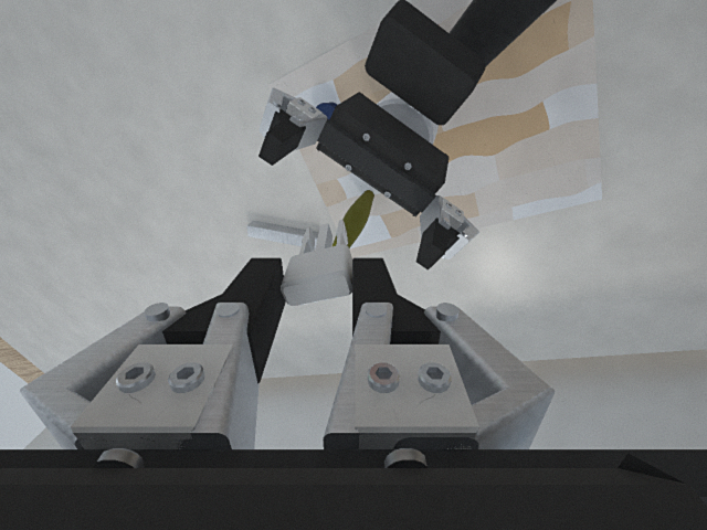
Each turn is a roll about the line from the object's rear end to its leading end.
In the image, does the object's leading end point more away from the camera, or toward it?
Away
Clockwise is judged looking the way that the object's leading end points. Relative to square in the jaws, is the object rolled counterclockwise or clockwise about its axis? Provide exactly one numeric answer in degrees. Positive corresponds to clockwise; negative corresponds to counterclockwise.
-14
